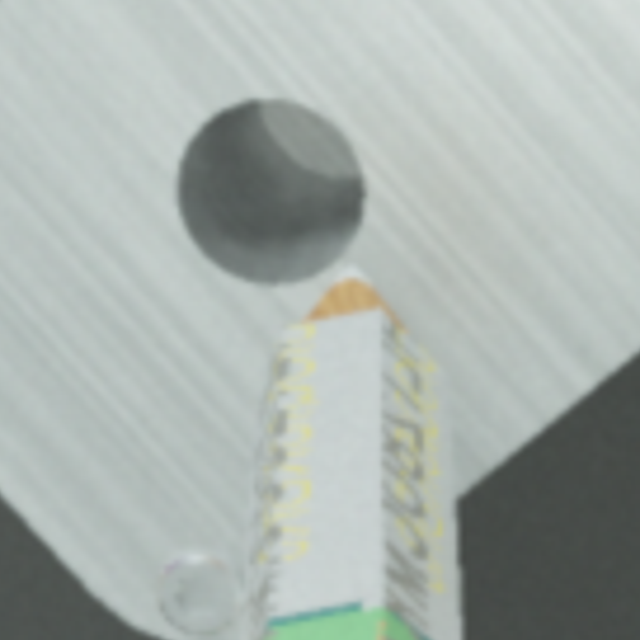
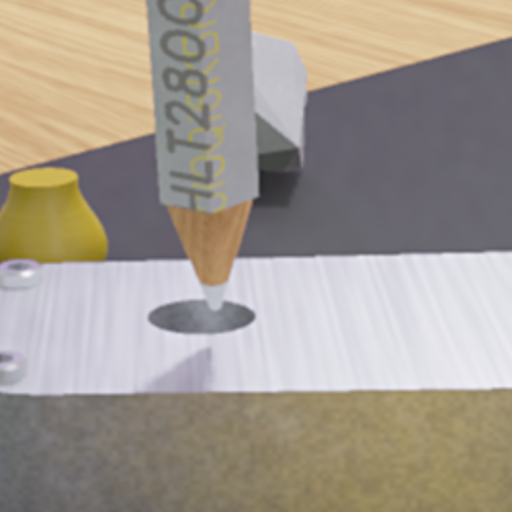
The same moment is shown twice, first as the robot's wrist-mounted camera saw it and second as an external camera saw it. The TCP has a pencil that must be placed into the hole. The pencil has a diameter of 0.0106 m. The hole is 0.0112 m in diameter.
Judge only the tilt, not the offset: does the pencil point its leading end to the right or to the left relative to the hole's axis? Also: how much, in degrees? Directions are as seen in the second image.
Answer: 2° right
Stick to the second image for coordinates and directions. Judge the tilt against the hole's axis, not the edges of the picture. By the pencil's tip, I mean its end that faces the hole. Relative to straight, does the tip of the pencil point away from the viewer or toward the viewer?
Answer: away
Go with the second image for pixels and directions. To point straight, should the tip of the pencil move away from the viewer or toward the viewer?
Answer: toward
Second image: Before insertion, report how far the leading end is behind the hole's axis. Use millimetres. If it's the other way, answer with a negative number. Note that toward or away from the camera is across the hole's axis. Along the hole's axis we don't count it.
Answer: -6.4
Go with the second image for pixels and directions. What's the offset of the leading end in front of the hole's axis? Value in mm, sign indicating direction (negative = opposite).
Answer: 6.4
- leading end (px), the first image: (351, 274)
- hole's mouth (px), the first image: (270, 192)
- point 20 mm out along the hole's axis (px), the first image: (208, 277)
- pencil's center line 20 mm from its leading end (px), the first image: (350, 448)
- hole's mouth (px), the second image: (201, 316)
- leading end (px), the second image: (215, 307)
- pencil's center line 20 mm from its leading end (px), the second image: (205, 131)
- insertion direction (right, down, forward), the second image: [0.07, 0.94, 0.34]
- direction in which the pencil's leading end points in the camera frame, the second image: [0.14, 0.82, 0.55]
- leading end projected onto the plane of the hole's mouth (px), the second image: (215, 337)
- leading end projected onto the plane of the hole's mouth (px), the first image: (359, 261)
